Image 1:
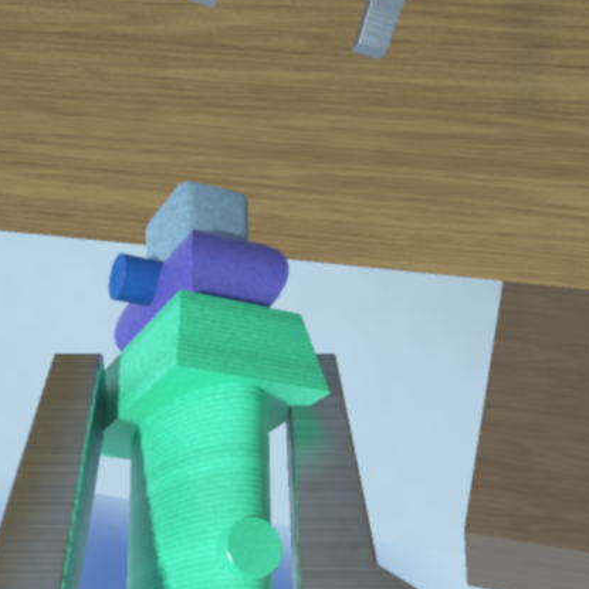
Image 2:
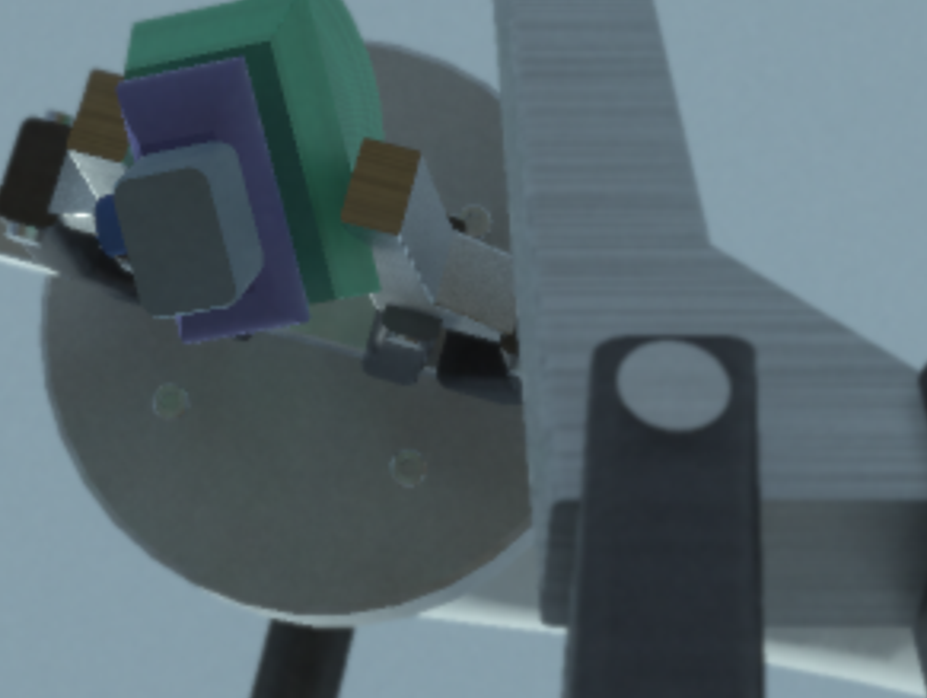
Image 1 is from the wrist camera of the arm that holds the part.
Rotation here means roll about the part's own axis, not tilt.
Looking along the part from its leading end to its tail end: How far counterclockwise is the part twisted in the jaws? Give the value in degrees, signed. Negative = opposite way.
+26
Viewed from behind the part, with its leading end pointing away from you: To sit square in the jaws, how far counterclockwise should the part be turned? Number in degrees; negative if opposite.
+26
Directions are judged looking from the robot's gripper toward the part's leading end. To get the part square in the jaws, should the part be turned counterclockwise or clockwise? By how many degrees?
Counterclockwise, 26 degrees
